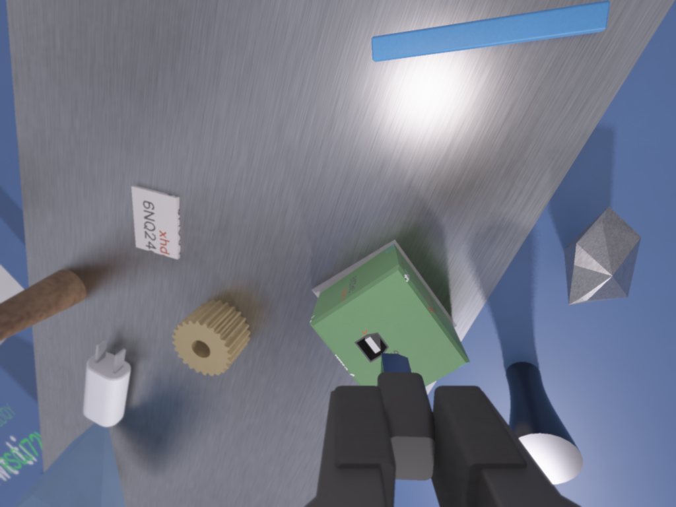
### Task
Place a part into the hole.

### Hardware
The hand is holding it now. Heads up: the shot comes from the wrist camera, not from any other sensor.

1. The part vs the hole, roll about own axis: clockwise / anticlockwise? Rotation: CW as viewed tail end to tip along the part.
clockwise

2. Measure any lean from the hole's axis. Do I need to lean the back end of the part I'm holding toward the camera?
Yes.

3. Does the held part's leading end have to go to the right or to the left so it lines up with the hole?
left

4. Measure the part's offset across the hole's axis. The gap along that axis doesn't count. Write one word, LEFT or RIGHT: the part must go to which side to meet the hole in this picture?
LEFT

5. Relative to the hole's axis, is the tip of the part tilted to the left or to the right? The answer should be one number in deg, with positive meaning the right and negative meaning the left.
-2

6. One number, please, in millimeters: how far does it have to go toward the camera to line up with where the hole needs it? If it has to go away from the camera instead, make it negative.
-9 mm

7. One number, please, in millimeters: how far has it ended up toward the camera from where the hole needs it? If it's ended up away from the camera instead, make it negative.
+9 mm
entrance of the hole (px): (372, 346)
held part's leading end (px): (394, 365)
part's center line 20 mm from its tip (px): (402, 415)
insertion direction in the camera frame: [0.10, -0.26, 0.96]
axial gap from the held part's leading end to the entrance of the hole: 0.027 m
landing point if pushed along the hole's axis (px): (389, 323)
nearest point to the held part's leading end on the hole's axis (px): (373, 393)
